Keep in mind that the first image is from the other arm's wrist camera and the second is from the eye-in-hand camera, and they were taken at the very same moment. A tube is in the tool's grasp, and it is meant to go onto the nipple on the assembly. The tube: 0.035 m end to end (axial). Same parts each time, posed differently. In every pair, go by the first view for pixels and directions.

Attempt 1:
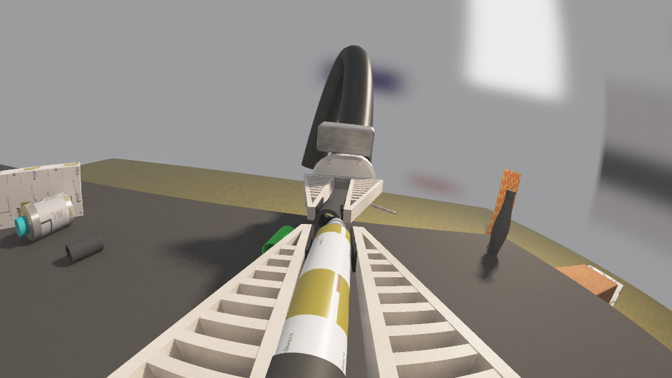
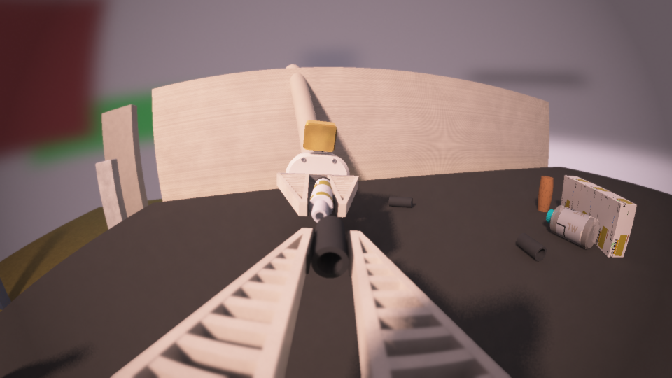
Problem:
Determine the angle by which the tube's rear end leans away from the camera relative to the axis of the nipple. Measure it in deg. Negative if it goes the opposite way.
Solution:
4.0
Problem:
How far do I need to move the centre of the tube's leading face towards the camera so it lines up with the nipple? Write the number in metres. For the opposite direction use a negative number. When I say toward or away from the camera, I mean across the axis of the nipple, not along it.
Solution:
0.0041
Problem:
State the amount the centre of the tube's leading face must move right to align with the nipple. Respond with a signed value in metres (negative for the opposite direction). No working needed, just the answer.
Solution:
0.0055
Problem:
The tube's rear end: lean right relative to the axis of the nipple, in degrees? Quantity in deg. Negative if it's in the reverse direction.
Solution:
1.1
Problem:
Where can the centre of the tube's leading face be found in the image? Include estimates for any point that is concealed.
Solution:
(327, 222)
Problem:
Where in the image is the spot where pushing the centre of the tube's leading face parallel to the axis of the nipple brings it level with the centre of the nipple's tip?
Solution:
(324, 229)
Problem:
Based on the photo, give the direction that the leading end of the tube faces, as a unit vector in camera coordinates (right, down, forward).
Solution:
[-0.07, 0.17, -0.98]
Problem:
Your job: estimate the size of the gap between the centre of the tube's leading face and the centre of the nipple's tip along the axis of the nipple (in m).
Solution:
0.0120

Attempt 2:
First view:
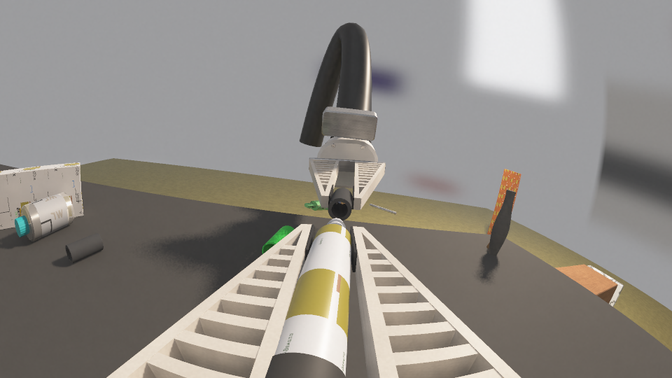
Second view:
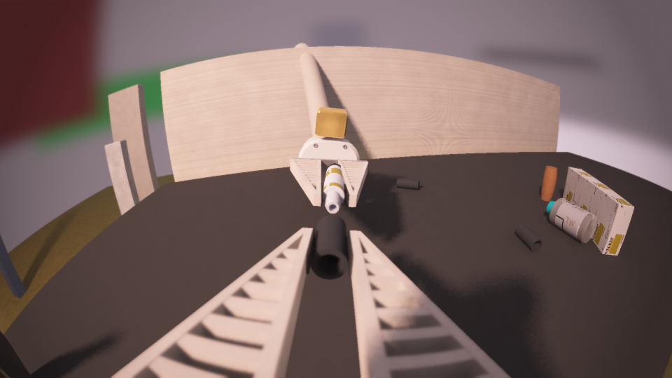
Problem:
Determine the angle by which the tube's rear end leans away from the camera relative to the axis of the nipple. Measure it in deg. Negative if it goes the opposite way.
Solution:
0.1
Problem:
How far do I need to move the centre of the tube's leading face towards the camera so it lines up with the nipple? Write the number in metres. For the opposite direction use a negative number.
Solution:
-0.0001
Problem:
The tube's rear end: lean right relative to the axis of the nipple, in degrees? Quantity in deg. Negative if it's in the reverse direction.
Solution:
0.3
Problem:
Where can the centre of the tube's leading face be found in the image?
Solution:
(339, 209)
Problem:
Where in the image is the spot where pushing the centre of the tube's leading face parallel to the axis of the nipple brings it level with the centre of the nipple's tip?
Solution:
(336, 225)
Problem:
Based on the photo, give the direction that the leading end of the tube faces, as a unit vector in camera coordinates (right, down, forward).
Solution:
[-0.08, 0.23, -0.97]
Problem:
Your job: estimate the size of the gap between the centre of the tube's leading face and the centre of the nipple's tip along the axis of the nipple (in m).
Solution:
0.0292

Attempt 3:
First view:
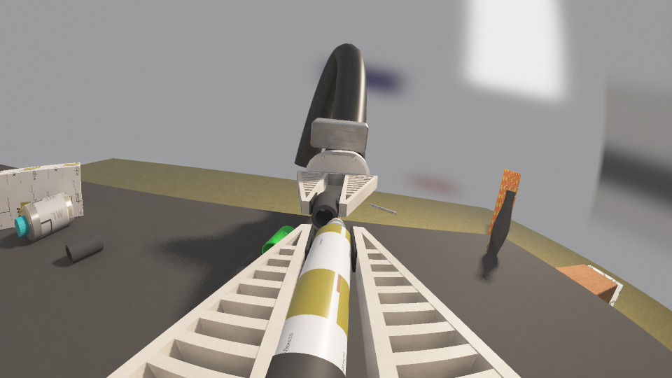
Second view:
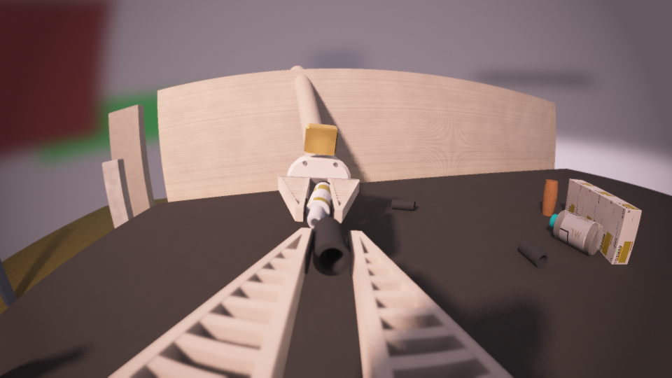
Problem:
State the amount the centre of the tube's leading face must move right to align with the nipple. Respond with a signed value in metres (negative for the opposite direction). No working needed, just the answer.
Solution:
0.0077
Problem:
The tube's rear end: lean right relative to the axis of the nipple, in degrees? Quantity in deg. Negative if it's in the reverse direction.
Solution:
-4.7
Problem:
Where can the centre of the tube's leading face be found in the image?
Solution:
(324, 217)
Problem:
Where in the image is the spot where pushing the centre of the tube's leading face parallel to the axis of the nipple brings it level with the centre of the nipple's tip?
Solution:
(321, 224)
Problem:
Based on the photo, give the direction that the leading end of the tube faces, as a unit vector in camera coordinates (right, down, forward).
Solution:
[0.01, 0.25, -0.97]
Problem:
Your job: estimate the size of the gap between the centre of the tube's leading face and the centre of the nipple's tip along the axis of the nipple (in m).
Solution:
0.0115

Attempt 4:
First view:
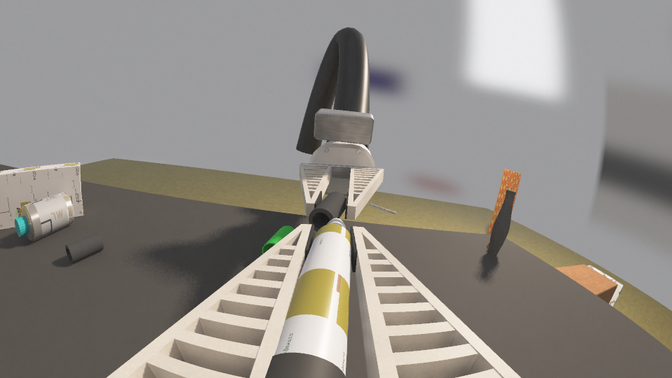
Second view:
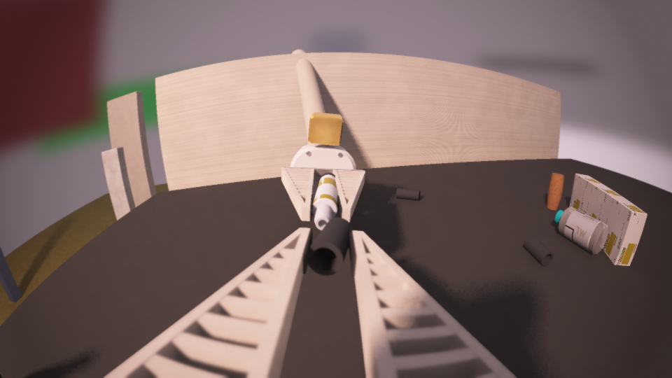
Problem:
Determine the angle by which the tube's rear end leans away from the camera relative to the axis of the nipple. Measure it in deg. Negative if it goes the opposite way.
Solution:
-6.7
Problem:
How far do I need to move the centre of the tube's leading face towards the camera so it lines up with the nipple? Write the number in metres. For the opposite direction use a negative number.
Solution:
0.0029
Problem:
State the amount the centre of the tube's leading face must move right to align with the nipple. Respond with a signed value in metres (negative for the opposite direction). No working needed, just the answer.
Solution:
0.0088
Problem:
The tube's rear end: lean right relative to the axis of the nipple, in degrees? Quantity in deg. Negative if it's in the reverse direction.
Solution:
9.0
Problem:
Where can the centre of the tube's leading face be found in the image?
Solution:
(321, 221)
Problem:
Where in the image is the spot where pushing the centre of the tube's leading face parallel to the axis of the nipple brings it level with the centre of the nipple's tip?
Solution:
(319, 225)
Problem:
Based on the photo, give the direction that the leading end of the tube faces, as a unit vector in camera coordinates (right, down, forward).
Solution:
[-0.26, 0.29, -0.92]
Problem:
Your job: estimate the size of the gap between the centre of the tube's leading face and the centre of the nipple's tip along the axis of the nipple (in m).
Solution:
0.0068

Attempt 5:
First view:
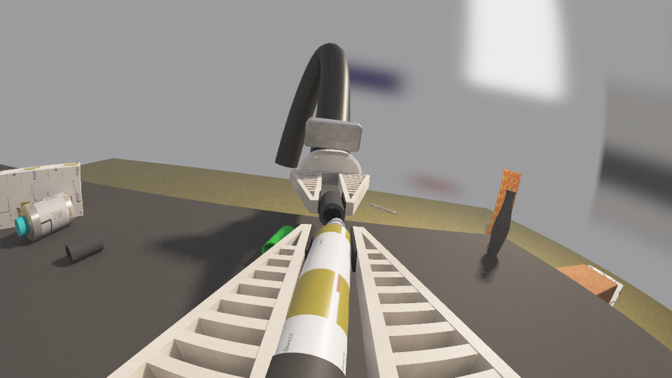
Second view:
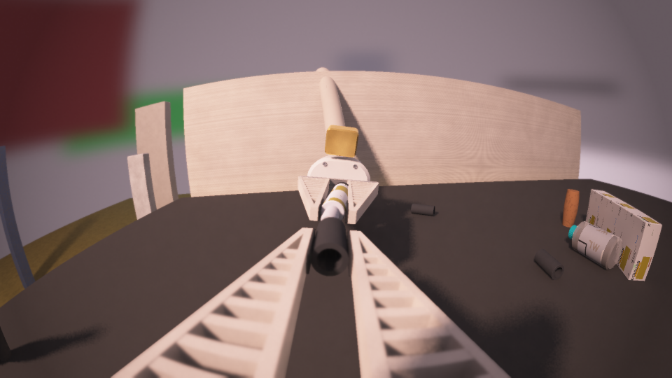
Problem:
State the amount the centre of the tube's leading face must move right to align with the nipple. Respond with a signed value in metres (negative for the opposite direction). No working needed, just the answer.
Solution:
0.0037
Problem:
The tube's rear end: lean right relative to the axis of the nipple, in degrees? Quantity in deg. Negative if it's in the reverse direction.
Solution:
-5.9
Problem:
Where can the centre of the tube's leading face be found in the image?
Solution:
(332, 216)
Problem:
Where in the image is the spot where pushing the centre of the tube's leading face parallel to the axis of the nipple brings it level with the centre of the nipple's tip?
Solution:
(329, 224)
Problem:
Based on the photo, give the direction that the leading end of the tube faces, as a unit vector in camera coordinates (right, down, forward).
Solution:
[0.03, 0.24, -0.97]
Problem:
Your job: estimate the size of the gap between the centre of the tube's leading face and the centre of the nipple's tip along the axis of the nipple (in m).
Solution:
0.0141
